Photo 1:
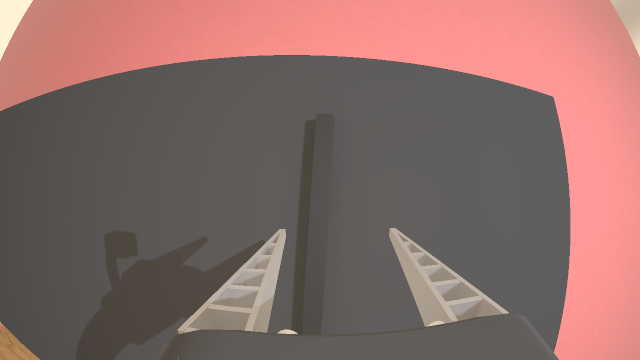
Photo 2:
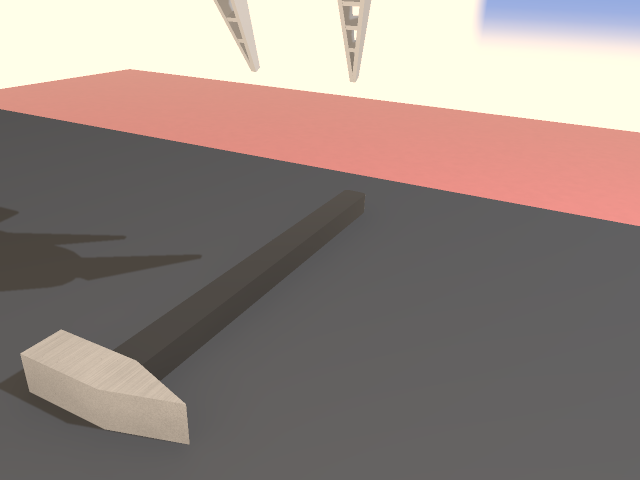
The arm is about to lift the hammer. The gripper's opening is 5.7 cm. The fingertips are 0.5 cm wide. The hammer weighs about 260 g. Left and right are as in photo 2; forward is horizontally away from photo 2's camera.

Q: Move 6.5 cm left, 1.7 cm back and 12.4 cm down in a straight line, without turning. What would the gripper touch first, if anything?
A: The hammer
